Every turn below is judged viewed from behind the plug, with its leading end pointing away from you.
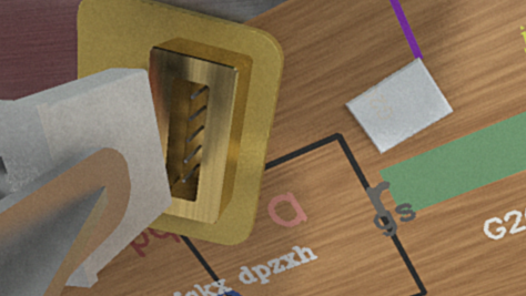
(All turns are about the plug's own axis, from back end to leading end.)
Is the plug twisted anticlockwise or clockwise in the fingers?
anticlockwise
